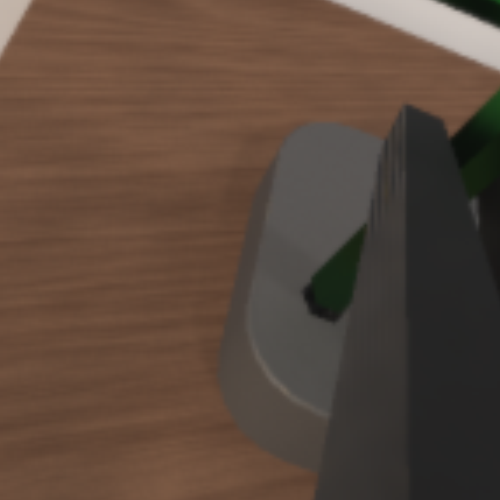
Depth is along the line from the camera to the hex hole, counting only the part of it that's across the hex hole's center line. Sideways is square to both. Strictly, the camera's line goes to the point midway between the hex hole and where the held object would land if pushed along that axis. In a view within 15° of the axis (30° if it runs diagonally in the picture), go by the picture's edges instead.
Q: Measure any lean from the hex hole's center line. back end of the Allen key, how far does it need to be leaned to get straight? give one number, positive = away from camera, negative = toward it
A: +20°
